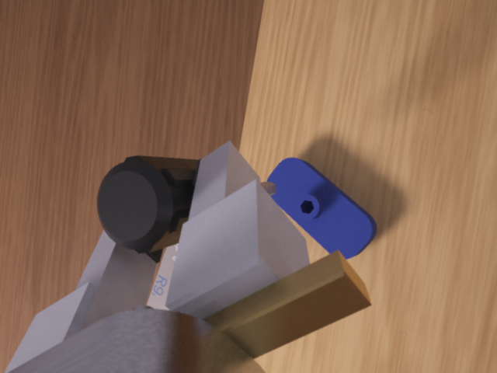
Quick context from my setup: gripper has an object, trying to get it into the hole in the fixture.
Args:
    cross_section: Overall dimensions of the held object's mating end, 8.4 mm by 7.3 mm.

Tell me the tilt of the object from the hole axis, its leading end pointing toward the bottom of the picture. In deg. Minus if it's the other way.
-5

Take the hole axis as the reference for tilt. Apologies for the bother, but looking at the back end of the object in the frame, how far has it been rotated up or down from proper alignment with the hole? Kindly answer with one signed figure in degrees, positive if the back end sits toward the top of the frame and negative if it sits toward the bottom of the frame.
-5°

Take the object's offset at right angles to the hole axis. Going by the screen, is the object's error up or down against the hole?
The error is up on the screen.

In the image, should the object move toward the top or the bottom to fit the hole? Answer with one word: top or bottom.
bottom

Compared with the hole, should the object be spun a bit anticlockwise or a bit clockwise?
anticlockwise

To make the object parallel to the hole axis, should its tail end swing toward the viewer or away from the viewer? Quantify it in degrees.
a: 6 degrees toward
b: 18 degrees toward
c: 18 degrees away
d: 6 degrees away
d

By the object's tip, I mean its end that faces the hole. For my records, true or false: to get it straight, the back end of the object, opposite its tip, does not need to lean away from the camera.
False

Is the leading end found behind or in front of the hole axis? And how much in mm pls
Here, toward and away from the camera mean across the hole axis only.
14.8 mm behind

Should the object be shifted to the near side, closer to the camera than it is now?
Yes

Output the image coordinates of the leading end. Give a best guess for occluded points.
[270, 188]

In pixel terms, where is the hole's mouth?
[307, 207]

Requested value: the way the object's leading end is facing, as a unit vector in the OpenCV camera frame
[0.34, -0.03, 0.94]

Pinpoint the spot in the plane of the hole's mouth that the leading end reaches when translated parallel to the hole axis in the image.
[285, 191]

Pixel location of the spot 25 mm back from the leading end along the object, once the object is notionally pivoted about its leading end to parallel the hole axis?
[252, 186]

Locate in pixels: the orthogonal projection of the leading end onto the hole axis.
[293, 206]

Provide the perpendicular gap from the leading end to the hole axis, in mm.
17.2

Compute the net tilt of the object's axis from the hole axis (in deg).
8
